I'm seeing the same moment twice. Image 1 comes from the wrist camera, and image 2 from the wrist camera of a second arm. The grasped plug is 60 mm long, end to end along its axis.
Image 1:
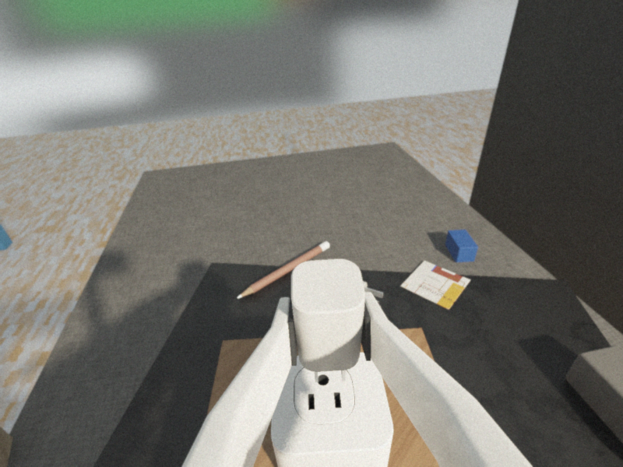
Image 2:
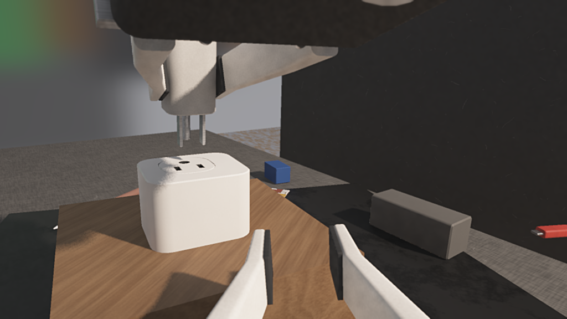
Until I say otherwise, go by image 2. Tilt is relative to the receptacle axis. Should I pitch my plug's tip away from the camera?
No.
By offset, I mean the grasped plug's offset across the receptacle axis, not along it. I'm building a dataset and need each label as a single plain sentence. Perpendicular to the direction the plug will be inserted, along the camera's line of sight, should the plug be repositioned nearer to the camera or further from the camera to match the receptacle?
It should be repositioned nearer to the camera.
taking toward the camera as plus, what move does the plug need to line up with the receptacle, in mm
+6.3 mm
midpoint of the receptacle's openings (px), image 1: [323, 390]
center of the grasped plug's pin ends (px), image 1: [328, 365]
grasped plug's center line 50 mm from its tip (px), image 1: [327, 299]
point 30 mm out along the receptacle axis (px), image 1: [321, 352]
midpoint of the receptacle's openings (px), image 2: [186, 164]
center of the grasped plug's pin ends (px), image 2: [188, 141]
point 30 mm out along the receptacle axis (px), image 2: [184, 112]
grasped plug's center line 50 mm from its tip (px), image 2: [187, 52]
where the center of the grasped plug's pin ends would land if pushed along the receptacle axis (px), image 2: [189, 161]
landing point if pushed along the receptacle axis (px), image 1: [329, 379]
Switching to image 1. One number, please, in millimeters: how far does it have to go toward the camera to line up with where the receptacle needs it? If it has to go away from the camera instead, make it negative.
+5.8 mm
